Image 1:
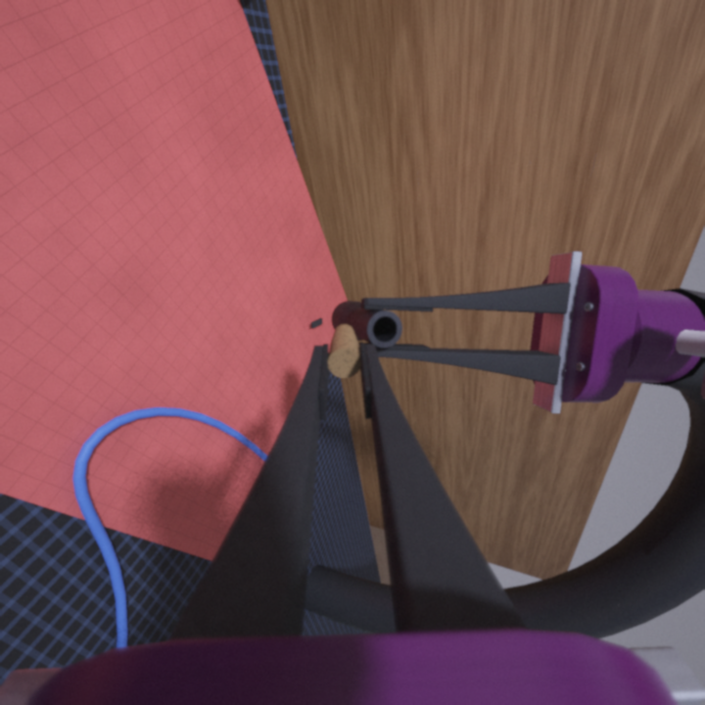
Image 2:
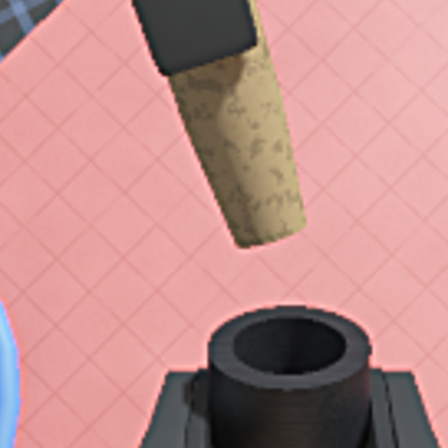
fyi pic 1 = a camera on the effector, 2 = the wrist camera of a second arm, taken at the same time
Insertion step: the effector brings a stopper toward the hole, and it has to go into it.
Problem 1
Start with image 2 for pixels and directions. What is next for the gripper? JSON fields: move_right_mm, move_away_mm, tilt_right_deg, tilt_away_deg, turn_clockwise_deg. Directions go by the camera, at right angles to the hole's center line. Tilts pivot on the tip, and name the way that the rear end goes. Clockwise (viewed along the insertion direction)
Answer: {"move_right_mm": 2.1, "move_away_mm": -23.5, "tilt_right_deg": 17, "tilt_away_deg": -13, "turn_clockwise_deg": 0}
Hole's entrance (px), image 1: [385, 329]
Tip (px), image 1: [344, 333]
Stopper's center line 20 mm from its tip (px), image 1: [344, 350]
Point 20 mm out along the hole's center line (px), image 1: [399, 333]
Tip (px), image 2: [271, 234]
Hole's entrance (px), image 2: [289, 344]
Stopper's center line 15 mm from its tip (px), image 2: [238, 127]
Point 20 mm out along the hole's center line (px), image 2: [288, 191]
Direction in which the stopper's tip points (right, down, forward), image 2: [0.29, 0.90, 0.32]
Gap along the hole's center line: 3.5 mm
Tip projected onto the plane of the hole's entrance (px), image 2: [271, 258]
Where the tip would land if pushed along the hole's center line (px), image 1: [342, 332]
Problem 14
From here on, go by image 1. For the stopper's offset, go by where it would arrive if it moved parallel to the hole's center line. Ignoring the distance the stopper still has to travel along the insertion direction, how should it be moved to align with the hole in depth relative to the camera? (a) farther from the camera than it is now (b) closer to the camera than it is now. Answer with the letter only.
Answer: a
